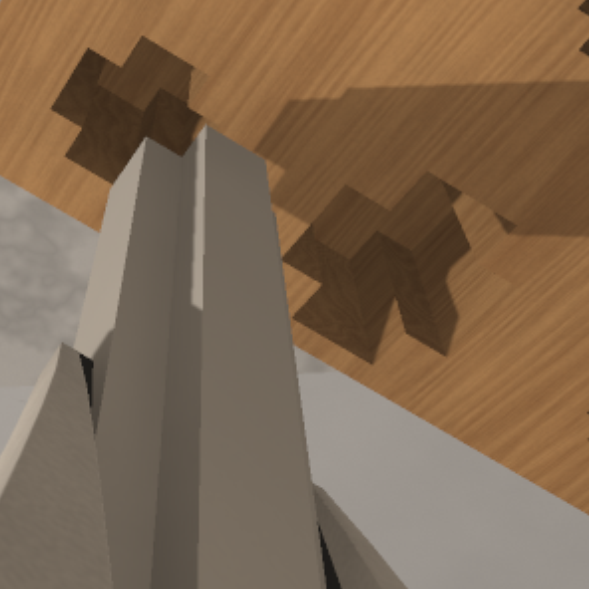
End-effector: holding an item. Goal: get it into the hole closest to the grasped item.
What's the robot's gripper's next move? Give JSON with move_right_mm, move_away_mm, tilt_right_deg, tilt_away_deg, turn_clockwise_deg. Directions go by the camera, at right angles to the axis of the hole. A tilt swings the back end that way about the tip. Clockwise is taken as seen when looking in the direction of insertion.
{"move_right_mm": -13.2, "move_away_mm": -7.4, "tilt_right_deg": -1, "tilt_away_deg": 2, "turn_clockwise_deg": 0}
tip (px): (191, 201)
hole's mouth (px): (134, 117)
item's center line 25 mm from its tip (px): (188, 268)
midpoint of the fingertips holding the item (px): (182, 427)
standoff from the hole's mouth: 17.7 mm
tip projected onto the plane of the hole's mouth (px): (195, 160)
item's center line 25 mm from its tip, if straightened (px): (186, 272)
